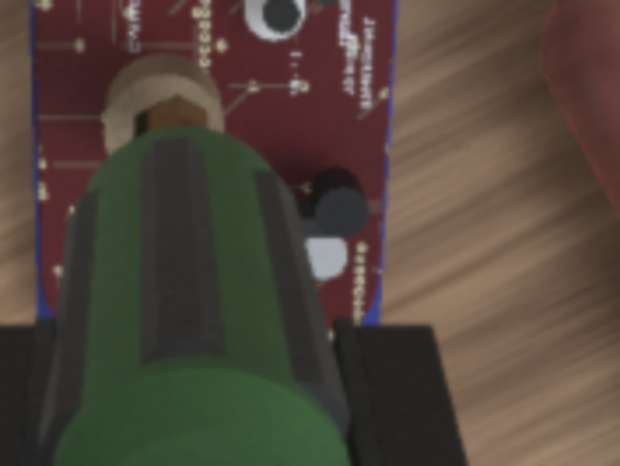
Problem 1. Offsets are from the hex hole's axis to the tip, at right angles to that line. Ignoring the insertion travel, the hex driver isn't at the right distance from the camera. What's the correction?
Move it farther from the camera.
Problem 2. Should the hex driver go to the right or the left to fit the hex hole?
It should go to the left.
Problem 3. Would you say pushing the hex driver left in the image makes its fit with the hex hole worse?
No
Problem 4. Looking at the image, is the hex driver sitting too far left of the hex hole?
No
